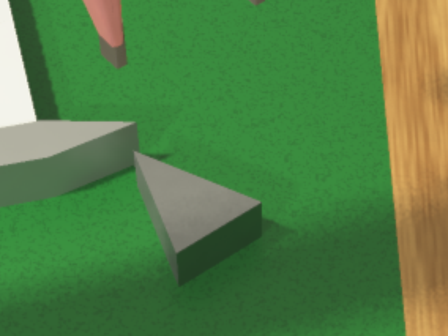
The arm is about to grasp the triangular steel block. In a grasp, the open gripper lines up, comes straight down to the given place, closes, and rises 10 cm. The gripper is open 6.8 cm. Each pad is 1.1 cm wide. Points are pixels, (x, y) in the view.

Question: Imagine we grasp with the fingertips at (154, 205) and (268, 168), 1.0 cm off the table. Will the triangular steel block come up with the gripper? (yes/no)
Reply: no
